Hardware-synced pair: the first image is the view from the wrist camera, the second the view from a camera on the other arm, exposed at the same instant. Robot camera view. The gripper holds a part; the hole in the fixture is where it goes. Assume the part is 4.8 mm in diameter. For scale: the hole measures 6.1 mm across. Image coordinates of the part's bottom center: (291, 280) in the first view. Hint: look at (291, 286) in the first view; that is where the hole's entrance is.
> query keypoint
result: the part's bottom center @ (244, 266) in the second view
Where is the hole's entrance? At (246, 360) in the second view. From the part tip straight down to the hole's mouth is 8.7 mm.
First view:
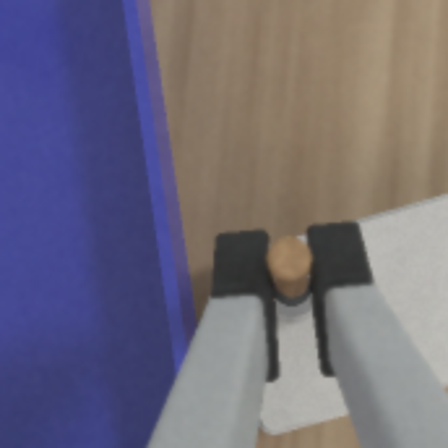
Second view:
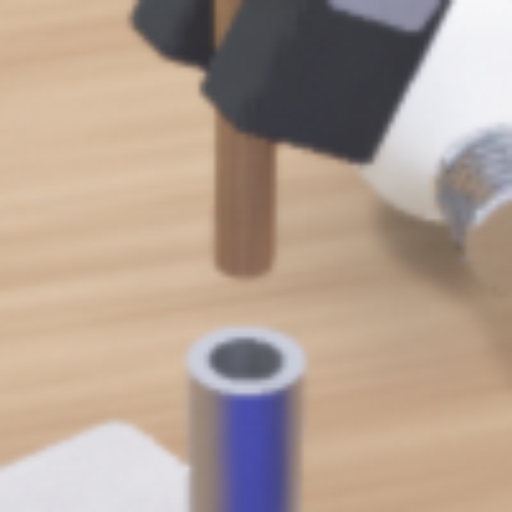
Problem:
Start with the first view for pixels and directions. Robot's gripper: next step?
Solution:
It's lined up and straight, so guide it straight in.

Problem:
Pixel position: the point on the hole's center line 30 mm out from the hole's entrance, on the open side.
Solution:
(290, 271)

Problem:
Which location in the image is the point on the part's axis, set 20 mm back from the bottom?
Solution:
(290, 270)

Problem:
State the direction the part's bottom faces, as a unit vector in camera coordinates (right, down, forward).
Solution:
[0.07, 0.14, 0.99]

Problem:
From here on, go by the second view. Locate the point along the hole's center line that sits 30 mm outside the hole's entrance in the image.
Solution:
(251, 22)

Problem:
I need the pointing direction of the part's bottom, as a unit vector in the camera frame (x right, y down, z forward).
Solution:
[0.00, 0.85, 0.52]

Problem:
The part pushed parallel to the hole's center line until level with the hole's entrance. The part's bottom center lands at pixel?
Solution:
(242, 360)

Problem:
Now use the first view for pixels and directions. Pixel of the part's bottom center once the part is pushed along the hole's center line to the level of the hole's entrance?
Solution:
(292, 284)
